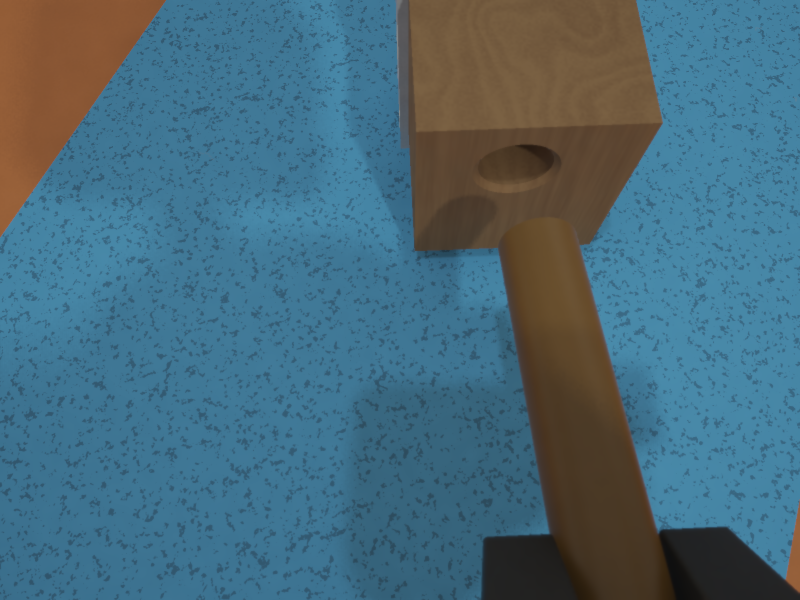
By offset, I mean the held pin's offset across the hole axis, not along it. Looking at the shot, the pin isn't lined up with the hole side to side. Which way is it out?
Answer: Right
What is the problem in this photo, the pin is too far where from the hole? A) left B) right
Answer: B
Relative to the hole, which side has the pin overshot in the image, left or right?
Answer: Right
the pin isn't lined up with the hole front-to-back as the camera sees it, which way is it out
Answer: forward, toward the camera
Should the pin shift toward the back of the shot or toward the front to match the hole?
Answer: Toward the back
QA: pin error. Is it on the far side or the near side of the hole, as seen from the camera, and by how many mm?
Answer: Near side, 12 mm
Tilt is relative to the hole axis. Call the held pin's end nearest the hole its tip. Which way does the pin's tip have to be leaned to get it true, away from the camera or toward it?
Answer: Toward
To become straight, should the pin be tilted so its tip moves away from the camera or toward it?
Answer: It should be tilted so its tip moves toward the camera.
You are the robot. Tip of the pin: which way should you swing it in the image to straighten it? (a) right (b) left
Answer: a
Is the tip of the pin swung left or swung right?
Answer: It's swung left.
